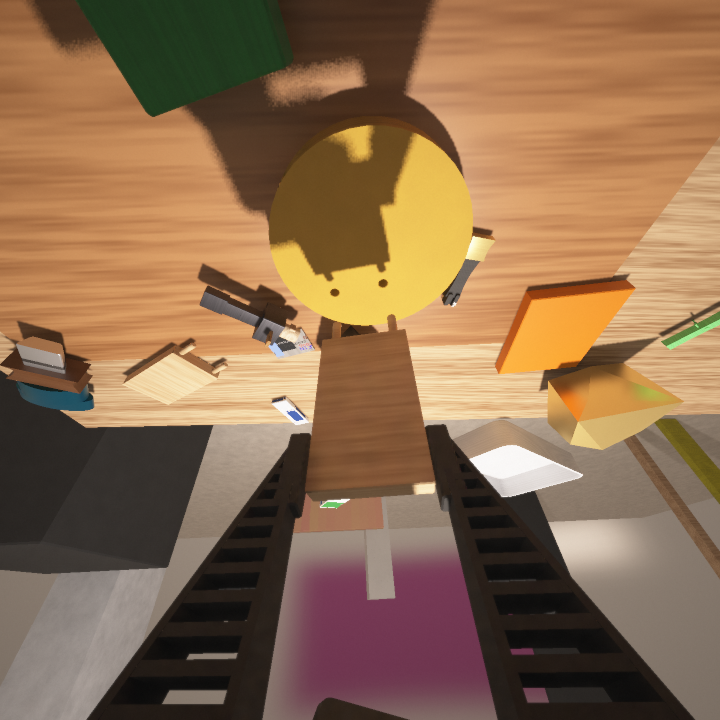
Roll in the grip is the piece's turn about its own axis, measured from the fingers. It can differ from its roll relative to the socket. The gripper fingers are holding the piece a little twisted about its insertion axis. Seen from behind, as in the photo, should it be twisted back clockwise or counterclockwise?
Clockwise

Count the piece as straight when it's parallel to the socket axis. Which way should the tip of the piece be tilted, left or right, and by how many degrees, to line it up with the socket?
Left, 2 degrees

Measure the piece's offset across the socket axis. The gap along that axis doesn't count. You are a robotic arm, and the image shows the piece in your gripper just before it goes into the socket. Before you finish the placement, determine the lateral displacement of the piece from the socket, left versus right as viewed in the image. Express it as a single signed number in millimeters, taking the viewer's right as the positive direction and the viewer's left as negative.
+1 mm

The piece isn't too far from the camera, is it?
Yes, it is.

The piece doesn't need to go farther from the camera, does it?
No, it doesn't.

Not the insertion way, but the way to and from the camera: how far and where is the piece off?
2 mm too far from the camera

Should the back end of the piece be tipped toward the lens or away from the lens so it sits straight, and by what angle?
Away from the lens, 4°
